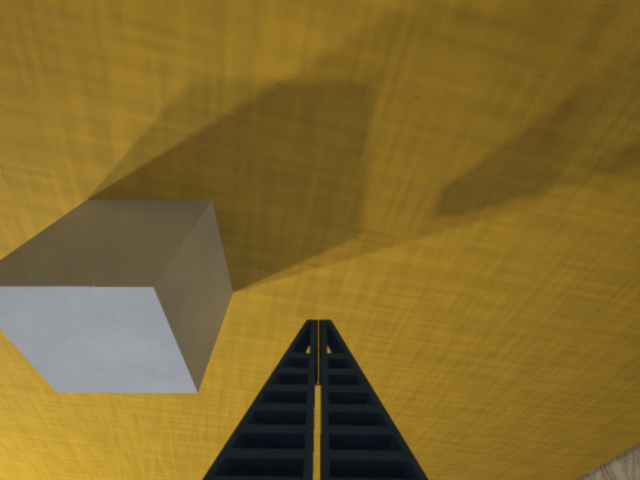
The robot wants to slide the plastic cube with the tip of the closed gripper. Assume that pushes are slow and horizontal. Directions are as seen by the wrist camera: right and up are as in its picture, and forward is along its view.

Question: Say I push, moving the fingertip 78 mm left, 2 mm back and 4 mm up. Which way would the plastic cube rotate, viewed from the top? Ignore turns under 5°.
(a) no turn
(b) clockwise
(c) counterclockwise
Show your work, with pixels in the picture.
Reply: The push goes from (318, 329) to (131, 320).
In the picture, it goes mostly left.
The center of mass is at (138, 290). Projected to the push's height, it's at (117, 320).
The push's line passes through the center of mass.
Pushing left, through the center of mass, slides it with almost no turn.
Answer: a

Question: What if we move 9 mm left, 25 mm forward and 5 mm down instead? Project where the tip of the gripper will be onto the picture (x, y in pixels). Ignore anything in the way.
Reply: (301, 324)

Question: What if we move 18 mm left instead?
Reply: (276, 329)
